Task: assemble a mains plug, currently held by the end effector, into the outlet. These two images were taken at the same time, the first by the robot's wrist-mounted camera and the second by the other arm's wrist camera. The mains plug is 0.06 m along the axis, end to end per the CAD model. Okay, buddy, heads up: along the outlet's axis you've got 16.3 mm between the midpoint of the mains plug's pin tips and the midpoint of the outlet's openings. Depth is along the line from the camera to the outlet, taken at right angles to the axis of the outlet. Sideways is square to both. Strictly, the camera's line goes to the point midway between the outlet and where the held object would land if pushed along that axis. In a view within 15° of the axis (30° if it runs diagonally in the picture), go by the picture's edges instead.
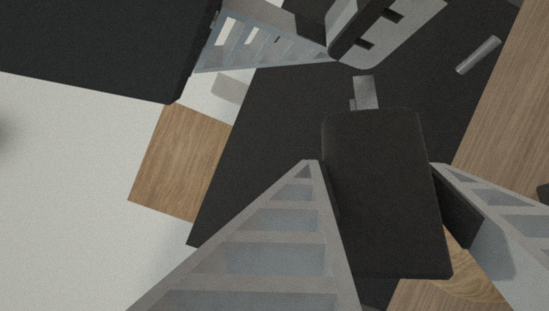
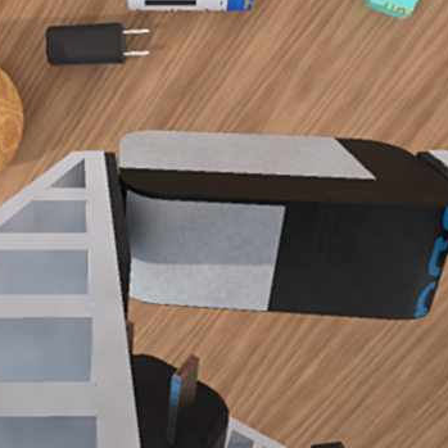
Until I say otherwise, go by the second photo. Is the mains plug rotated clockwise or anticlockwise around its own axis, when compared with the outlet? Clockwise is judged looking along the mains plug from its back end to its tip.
Anticlockwise

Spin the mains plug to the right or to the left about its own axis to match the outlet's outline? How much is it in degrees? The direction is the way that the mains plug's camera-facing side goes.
35 deg right

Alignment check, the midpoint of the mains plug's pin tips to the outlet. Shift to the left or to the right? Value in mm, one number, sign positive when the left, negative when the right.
-10.7

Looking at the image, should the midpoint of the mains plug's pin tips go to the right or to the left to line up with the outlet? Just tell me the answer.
Right

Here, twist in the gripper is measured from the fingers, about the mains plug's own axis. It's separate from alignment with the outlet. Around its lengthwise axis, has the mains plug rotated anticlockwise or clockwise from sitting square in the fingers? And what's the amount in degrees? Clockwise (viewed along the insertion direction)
10 deg anticlockwise
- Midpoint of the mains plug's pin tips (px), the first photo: (360, 88)
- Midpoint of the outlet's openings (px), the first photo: (376, 30)
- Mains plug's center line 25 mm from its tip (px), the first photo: (368, 154)
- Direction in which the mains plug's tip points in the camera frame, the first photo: [0.02, -0.92, 0.40]
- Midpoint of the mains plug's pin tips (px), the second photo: (152, 346)
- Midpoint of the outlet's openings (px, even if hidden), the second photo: (230, 268)
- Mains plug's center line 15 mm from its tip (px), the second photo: (146, 413)
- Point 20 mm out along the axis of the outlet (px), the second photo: (216, 369)
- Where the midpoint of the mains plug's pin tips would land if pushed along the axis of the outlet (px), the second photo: (159, 263)
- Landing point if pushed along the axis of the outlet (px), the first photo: (355, 52)
